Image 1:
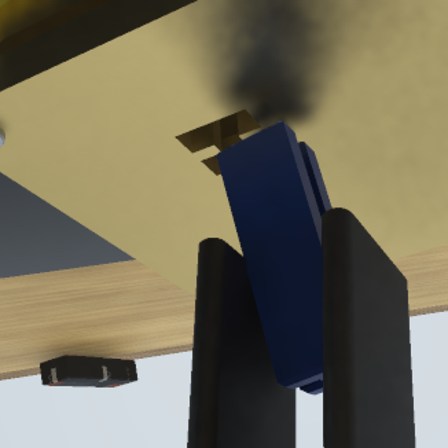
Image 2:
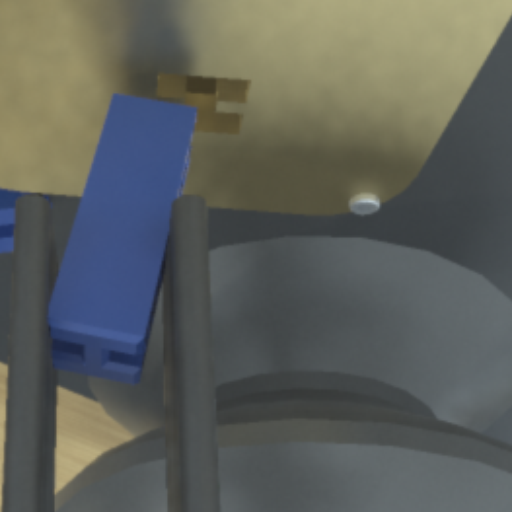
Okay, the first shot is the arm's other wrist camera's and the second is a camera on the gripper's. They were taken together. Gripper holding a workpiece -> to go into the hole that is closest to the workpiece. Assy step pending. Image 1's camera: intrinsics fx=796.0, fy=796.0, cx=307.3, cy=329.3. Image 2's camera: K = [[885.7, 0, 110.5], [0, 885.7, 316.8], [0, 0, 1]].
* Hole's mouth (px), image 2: [200, 105]
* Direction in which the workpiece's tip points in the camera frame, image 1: [-0.26, -0.91, 0.31]
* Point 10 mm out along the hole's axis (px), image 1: [234, 201]
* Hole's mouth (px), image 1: [230, 144]
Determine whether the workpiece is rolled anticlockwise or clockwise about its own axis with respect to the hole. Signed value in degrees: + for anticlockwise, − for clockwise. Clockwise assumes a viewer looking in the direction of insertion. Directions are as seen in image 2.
0.0
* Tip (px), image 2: [153, 126]
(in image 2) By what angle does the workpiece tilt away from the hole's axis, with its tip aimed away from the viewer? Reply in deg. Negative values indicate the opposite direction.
8.3
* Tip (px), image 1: [265, 149]
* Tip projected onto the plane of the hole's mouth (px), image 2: [155, 104]
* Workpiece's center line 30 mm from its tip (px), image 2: [104, 314]
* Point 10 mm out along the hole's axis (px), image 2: [196, 168]
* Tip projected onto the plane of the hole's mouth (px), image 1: [263, 129]
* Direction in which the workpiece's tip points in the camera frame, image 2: [0.21, -0.83, 0.51]
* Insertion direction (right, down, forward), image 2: [0.09, -0.91, 0.39]
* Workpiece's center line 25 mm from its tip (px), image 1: [311, 305]
